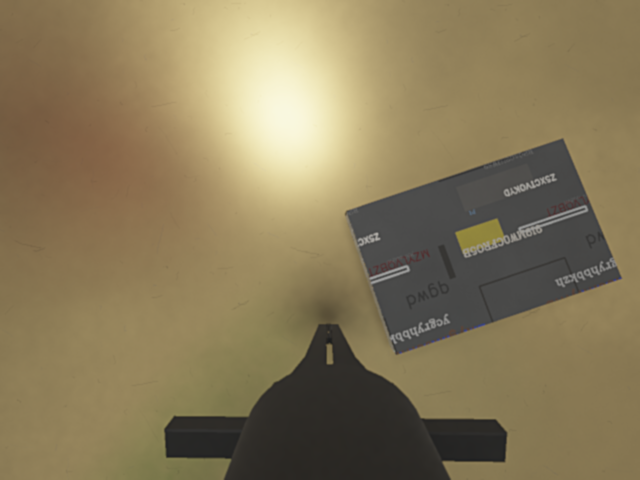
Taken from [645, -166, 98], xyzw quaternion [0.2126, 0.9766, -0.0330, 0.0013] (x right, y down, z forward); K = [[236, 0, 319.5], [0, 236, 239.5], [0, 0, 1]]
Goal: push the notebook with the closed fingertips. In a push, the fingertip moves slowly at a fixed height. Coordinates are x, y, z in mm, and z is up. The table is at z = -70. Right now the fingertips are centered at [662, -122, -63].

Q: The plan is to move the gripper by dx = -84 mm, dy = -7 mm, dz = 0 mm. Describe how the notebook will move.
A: It slides along with almost no turn.

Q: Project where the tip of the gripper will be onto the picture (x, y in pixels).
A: [437, 264]
